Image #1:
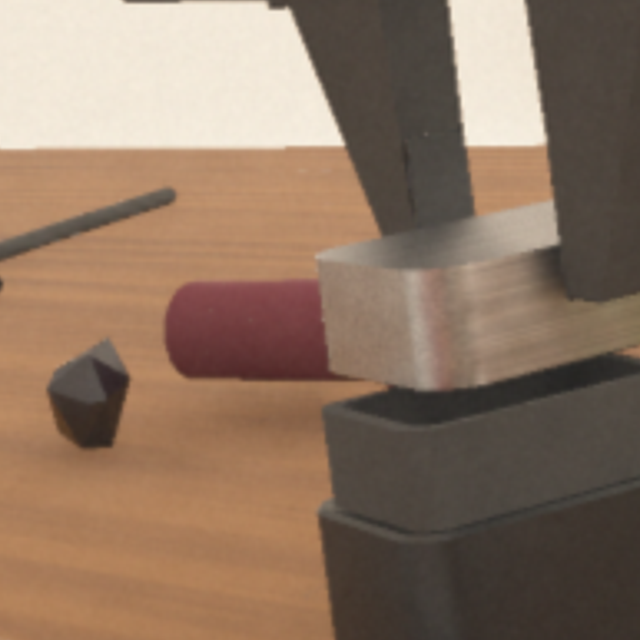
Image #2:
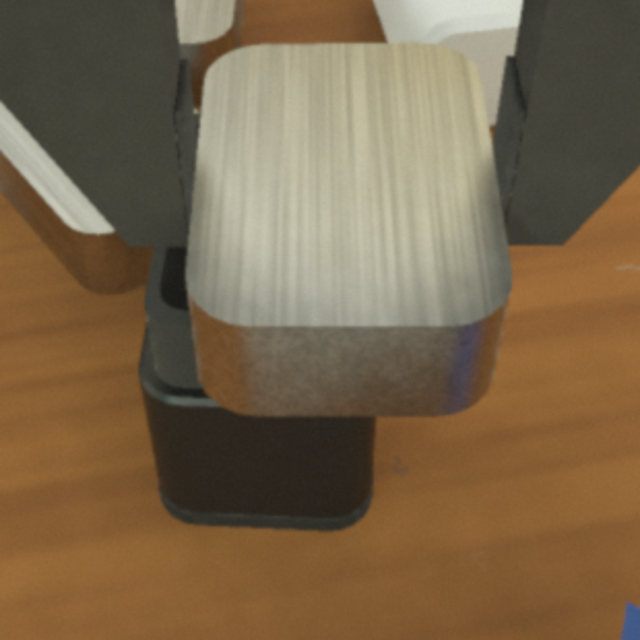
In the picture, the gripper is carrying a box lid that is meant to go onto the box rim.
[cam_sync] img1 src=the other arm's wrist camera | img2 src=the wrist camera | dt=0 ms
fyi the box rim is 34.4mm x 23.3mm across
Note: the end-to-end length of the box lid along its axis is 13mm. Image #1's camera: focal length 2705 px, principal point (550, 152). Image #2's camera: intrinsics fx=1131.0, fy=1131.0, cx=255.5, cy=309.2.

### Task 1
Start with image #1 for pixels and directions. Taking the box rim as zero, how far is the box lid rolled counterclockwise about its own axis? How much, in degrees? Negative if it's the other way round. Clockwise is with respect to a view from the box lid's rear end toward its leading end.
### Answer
2

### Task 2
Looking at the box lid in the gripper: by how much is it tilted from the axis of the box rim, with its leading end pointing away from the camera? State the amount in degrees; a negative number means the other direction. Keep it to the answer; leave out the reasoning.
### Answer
0

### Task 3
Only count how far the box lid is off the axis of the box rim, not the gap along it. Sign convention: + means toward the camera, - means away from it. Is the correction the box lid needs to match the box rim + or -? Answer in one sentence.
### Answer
The correction is +.

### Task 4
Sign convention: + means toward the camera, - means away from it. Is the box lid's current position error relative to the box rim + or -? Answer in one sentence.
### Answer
The error is -.

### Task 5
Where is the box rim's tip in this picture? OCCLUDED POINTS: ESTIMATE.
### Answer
(496, 386)

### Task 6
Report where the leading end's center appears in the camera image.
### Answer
(523, 345)

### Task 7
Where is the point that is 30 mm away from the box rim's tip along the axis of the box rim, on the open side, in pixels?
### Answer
(462, 116)

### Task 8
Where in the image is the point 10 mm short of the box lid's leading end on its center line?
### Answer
(513, 259)

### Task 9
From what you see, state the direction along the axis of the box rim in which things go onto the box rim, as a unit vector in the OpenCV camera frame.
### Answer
[0.12, 0.99, 0.12]

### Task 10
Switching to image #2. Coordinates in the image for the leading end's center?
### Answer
(341, 263)

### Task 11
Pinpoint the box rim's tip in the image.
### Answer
(263, 210)

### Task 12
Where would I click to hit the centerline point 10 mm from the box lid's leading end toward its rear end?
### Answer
(343, 193)

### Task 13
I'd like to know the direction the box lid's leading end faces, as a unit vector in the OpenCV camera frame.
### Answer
[0.04, 0.65, 0.76]

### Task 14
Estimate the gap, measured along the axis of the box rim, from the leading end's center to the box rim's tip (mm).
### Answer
1.7

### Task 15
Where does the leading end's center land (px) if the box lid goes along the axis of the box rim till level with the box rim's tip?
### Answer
(341, 274)

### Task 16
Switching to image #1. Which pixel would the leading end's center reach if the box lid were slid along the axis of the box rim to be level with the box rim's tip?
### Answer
(525, 360)

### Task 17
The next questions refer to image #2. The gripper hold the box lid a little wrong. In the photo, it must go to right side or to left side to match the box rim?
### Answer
Left side

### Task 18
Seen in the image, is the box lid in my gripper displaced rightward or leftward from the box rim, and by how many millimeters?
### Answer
Rightward, 8.5 mm

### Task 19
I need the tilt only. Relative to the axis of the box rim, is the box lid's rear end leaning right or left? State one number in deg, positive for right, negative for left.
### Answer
0

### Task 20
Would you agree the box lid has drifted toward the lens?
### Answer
Yes

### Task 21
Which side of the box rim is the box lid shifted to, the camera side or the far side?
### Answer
The camera side, 9.8 mm.
